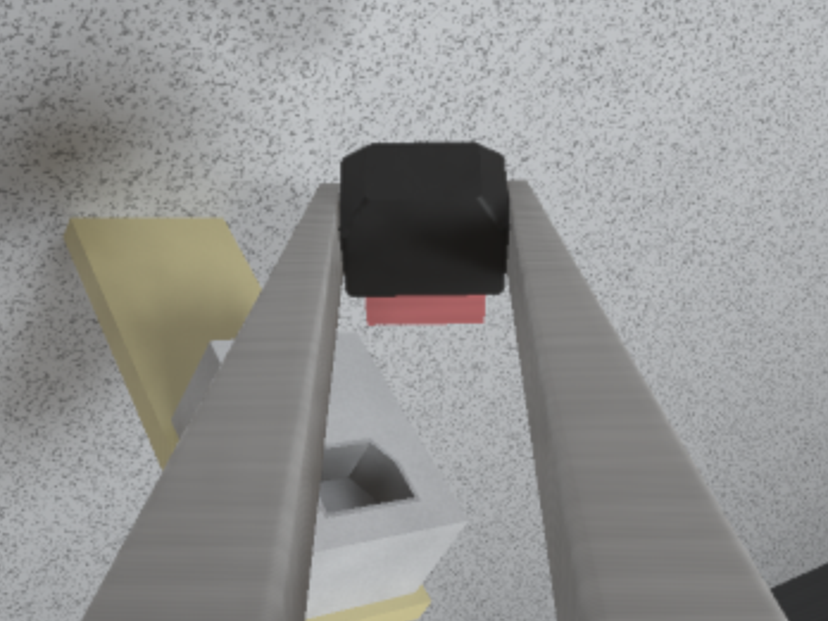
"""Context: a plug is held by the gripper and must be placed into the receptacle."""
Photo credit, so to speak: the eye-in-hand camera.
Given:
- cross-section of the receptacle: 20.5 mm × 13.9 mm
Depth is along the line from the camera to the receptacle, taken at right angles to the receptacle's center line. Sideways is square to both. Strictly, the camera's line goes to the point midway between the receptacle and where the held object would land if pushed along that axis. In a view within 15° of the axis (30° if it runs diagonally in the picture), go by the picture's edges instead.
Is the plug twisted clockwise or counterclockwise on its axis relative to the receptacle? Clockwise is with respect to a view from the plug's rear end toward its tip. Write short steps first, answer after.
Across its tip, its midline runs from (367, 293) to (482, 291)
Matched to the receptacle, that would run from (373, 314) to (475, 270)
So it's rolled about 26° clockwise
Final answer: clockwise
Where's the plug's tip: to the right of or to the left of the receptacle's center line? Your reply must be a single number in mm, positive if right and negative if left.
-7.1
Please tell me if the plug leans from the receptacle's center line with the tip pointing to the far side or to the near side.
far side
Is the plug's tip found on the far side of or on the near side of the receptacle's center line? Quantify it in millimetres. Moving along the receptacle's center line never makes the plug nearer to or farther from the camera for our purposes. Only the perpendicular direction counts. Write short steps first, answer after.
Tip at (425, 292), receptacle at (356, 475)
Gap along the axis ≈ 42.9 mm
Pushed straight in, it lands at (328, 450)
Its miss has a component of 5.9 px to the far side
Scale that way ≈ 3.67 px/mm
Offset = 5.9 / 3.67 = 1.6 mm
Final answer: far side, 1.6 mm
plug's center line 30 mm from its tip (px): (423, 186)
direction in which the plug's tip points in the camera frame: [0.01, 0.59, 0.81]
